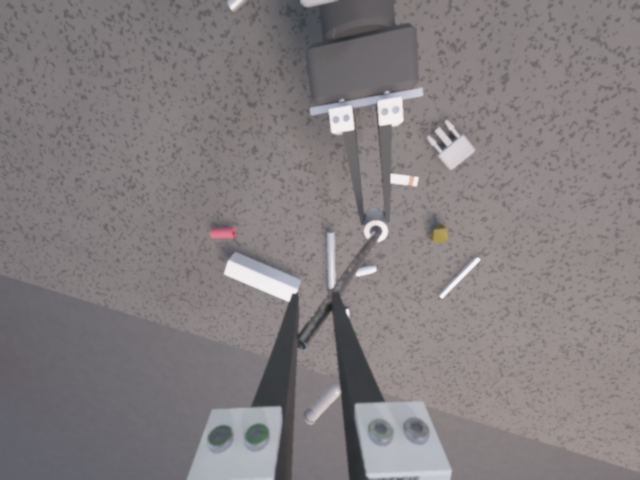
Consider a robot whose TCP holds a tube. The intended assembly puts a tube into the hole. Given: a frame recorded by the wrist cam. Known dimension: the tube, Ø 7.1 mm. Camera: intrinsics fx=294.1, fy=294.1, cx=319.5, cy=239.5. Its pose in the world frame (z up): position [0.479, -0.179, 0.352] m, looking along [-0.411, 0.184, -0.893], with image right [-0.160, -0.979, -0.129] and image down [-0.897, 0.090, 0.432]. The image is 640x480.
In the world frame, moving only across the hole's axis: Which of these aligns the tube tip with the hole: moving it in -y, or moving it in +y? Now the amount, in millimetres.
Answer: -y, 0.4 mm

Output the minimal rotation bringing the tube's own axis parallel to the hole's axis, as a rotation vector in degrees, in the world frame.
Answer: [18, 2, -1]

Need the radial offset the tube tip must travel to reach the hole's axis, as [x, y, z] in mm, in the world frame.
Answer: [-1.4, -0.4, 0.1]

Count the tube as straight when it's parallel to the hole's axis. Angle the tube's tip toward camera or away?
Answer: away

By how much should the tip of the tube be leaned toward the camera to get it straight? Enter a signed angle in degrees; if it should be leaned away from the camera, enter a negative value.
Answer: -2°

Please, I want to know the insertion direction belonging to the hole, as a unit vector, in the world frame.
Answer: [-0.06, -0.01, -1.00]

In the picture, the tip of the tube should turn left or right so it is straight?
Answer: left

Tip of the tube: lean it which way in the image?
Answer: Left

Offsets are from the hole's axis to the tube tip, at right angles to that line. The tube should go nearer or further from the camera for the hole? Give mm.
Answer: Further, 1.4 mm.

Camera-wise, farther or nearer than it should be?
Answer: Nearer

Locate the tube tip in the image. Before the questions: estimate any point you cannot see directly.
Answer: (375,235)

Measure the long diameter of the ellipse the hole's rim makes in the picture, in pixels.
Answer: 14 px

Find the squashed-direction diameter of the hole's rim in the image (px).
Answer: 13 px

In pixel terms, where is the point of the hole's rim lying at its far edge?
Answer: (376,237)

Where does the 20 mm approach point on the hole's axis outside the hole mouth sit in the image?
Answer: (376,240)

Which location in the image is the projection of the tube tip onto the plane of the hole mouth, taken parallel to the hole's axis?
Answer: (375,229)

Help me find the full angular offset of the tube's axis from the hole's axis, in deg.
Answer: 18°
